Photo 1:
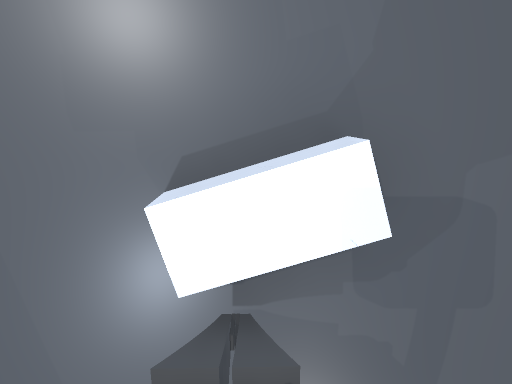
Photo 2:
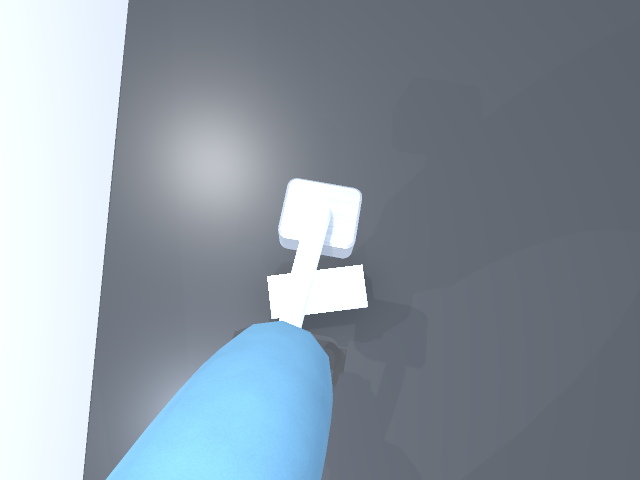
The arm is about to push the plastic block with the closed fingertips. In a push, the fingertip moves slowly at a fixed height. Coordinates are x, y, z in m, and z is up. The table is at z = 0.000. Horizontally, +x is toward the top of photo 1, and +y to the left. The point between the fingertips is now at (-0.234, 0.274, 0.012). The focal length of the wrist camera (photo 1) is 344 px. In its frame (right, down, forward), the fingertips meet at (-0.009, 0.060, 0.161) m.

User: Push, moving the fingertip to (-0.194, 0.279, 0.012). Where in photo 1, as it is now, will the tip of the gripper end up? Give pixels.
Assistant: (223, 239)

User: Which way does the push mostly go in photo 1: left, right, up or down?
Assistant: up

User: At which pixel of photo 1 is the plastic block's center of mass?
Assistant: (267, 212)

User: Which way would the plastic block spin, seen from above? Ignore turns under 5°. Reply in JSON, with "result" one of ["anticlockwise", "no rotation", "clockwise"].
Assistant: {"result": "clockwise"}

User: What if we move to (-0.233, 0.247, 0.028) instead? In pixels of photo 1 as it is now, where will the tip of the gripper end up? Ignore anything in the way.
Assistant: (296, 341)
